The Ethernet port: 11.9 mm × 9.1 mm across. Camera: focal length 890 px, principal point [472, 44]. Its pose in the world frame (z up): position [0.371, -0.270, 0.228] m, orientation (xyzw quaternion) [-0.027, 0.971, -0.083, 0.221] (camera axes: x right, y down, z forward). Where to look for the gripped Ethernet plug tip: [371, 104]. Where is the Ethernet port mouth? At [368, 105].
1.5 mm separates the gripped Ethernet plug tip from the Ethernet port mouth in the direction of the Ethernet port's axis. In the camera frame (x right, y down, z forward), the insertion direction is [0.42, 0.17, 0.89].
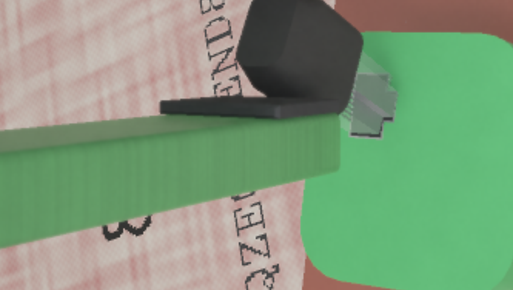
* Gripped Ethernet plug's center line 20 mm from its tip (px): [313, 62]
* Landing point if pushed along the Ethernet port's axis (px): [375, 105]

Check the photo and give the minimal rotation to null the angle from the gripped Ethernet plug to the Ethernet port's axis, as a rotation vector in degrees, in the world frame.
[-14, 0, 0]

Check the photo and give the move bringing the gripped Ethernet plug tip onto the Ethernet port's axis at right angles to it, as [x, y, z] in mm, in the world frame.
[1.5, 0.1, 0.0]

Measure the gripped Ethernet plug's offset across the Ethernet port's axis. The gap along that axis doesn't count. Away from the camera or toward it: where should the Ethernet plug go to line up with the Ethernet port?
Away from it

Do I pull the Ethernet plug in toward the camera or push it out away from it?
Push it out away from the camera, 1 mm.

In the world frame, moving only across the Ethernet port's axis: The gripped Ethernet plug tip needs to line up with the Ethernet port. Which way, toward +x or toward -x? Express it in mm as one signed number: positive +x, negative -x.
2

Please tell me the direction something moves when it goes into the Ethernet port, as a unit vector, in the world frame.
[0.00, 0.00, -1.00]

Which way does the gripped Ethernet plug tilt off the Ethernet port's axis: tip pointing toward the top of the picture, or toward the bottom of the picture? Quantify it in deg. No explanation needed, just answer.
14 degrees down

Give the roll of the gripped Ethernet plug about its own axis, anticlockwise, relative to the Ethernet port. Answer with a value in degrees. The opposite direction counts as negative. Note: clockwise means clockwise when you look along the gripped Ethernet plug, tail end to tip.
1

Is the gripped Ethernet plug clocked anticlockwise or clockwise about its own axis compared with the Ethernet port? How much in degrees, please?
1 degree anticlockwise

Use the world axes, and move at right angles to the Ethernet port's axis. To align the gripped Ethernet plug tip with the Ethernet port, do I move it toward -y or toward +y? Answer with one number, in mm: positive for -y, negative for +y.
0

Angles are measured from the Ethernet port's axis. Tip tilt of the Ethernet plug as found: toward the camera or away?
As found, the tip is tilted 2° toward the camera.
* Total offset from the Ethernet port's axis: 2 mm
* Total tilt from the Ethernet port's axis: 14 degrees
